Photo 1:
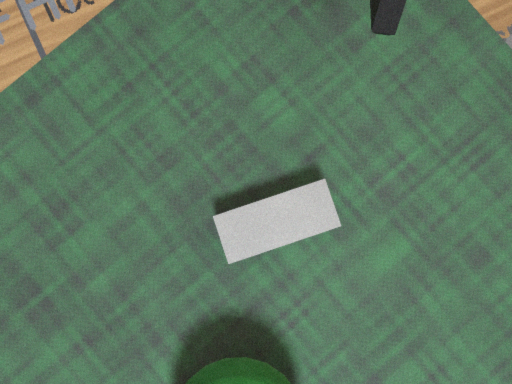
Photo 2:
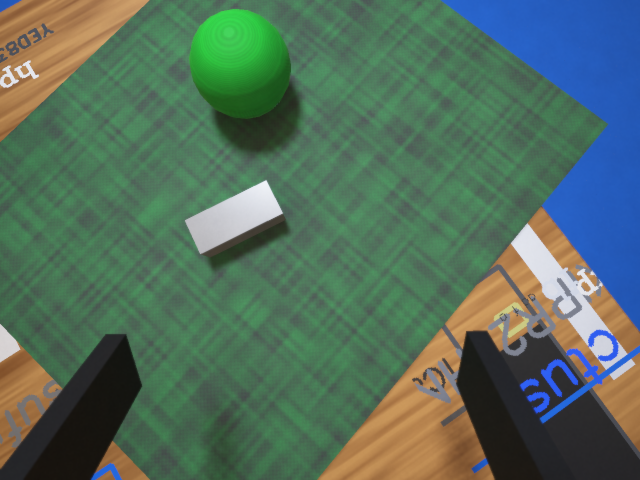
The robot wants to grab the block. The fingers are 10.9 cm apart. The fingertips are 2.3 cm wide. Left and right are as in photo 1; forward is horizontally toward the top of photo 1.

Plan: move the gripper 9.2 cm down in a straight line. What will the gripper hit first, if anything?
The table
